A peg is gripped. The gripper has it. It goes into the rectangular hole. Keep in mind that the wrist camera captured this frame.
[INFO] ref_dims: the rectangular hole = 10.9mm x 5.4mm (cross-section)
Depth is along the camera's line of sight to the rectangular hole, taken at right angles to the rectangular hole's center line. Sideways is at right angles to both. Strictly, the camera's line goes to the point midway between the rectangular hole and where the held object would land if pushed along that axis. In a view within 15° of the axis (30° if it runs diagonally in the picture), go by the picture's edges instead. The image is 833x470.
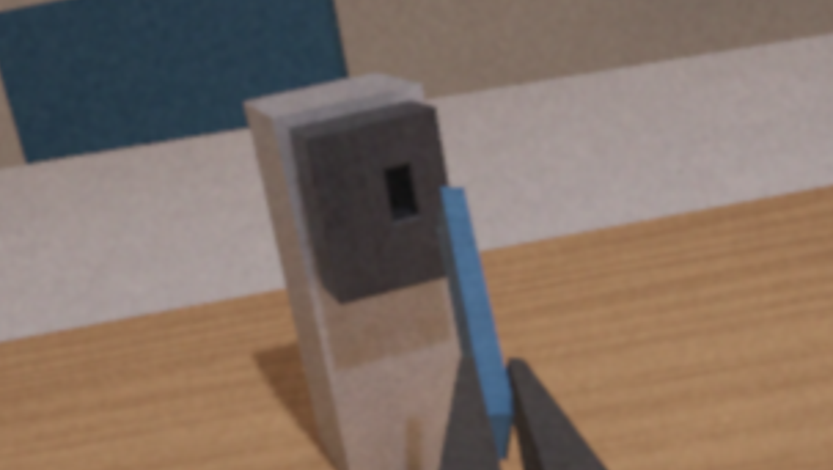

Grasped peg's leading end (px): [450, 209]
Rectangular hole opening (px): [402, 193]
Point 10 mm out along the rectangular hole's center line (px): [416, 201]
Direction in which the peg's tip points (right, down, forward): [-0.08, -0.67, 0.74]
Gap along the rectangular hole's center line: 35 mm
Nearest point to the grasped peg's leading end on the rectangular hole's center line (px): [455, 222]
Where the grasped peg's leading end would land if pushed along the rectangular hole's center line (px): [398, 182]
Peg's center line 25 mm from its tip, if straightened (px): [498, 235]

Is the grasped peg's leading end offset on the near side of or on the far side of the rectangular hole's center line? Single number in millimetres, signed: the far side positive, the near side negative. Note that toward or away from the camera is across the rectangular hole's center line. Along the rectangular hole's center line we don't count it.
-2

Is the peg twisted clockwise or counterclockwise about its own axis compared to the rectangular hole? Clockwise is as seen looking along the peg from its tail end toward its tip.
Clockwise

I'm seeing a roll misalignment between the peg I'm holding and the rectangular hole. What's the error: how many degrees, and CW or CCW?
9° CW

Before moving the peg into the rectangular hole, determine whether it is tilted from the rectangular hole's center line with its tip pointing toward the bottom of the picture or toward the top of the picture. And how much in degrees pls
26° up

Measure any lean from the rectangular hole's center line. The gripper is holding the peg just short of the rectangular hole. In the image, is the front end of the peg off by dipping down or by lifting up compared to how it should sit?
up

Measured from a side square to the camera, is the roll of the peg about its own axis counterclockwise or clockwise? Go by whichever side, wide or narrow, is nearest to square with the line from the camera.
Clockwise
